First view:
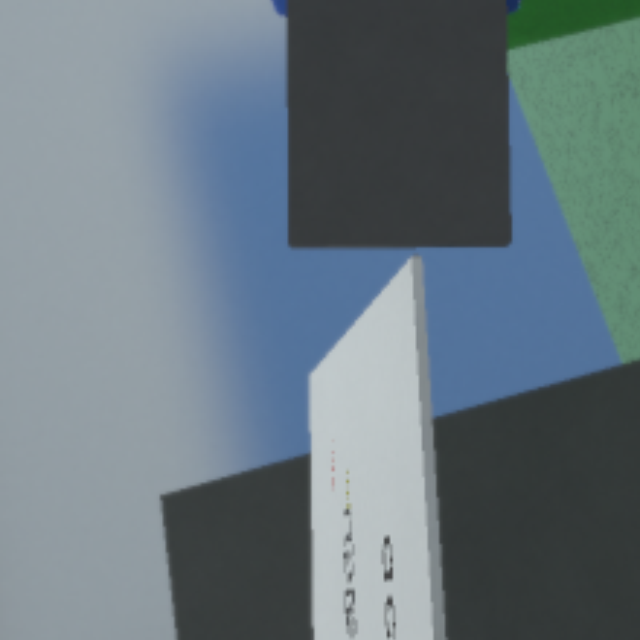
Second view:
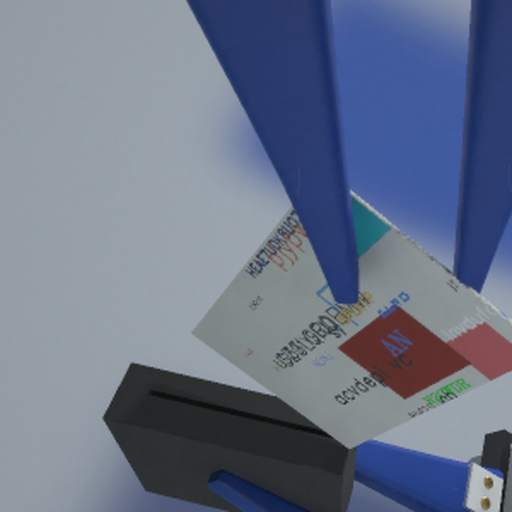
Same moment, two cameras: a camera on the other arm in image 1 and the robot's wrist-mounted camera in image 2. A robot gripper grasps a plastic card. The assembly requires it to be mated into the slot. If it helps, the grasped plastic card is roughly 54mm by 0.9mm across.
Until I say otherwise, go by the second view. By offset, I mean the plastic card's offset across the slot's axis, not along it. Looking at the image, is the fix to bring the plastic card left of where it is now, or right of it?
The fix is to bring it left.
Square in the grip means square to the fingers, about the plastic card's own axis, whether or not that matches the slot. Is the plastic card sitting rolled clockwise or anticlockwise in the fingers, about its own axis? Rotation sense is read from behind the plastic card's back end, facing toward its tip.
Clockwise
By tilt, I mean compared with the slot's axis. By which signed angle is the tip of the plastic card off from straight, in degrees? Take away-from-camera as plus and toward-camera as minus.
+15°
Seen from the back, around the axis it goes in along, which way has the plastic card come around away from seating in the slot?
Clockwise
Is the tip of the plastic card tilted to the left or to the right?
The tip is tilted to the left.
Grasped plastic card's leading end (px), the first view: (355, 325)
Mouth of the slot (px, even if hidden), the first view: (387, 187)
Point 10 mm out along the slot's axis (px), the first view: (388, 282)
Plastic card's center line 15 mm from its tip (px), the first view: (360, 492)
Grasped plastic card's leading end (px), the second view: (272, 391)
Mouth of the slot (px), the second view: (241, 413)
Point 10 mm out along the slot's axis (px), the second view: (237, 398)
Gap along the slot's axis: 12.1 mm
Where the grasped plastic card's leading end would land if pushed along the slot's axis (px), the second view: (275, 410)
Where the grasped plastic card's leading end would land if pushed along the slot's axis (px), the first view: (354, 201)
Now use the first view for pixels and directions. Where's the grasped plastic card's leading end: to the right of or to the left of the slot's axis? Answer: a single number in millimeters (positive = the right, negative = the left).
-3.5
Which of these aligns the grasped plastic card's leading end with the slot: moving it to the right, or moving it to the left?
Right
